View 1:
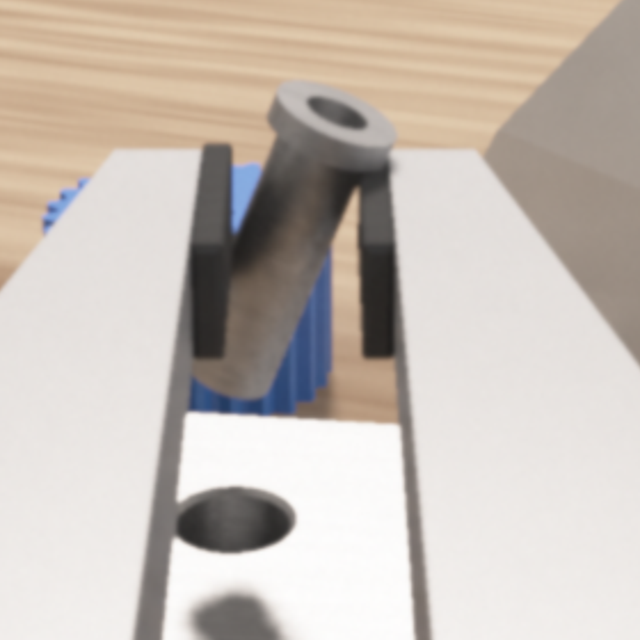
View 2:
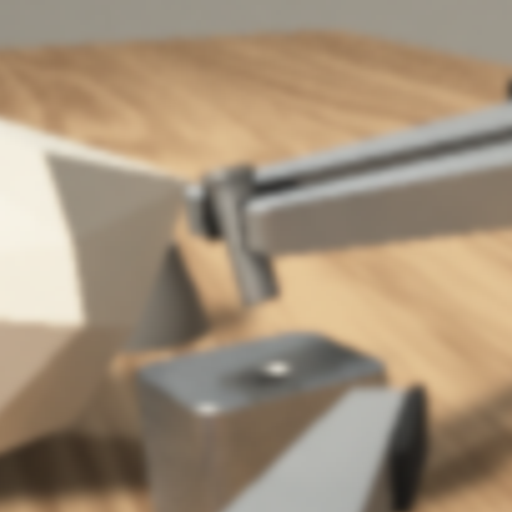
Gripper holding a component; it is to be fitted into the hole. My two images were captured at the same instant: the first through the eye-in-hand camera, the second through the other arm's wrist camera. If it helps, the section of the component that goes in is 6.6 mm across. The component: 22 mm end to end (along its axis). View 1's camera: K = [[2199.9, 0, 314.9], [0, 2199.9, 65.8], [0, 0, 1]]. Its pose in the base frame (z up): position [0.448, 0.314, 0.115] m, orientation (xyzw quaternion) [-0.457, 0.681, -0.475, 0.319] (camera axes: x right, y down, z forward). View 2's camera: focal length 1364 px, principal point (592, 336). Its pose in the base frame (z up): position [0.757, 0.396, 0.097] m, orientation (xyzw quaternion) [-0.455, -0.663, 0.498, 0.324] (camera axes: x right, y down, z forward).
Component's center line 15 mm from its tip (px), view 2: (237, 211)
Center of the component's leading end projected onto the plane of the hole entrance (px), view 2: (269, 375)
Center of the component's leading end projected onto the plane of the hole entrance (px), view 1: (229, 522)
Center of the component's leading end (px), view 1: (226, 371)
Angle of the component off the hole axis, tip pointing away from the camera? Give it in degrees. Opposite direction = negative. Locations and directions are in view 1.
3
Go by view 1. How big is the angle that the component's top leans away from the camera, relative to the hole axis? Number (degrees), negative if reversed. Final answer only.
-3
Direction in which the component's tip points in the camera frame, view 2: [0.26, 0.96, 0.01]
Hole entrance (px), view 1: (233, 519)
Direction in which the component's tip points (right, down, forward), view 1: [-0.36, 0.87, 0.34]
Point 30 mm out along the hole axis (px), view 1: (227, 144)
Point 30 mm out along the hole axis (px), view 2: (248, 194)
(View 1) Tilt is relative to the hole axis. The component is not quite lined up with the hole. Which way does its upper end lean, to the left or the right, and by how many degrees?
To the right, 21°
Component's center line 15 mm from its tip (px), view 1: (301, 195)
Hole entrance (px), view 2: (266, 375)
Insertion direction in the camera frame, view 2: [0.02, 0.96, 0.29]
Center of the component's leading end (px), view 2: (262, 301)
